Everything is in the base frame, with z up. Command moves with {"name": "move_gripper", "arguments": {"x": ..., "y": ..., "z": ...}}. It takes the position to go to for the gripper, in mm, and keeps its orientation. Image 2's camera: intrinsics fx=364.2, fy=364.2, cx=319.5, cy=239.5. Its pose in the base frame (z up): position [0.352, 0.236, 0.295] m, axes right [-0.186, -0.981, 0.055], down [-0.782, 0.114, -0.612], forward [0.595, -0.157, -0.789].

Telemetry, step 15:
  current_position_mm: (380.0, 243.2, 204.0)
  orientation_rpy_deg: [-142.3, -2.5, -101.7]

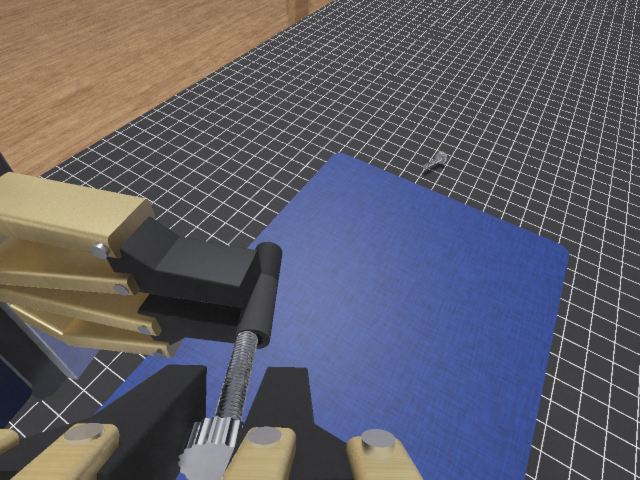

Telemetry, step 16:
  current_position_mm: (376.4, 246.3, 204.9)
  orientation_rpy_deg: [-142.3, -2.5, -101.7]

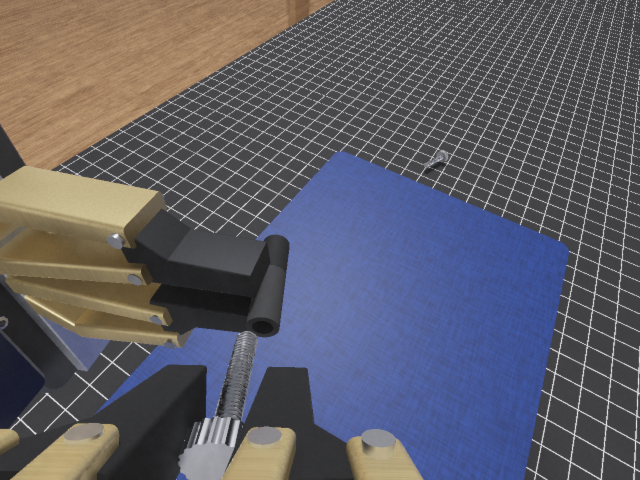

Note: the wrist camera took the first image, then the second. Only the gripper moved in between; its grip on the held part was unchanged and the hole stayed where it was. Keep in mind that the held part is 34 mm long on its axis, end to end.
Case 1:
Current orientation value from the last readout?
[-142.3, -2.5, -101.7]

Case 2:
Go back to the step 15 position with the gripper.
{"name": "move_gripper", "arguments": {"x": 380.0, "y": 243.2, "z": 204.0}}

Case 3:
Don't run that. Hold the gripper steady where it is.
{"name": "move_gripper", "arguments": {"x": 376.4, "y": 246.3, "z": 204.9}}
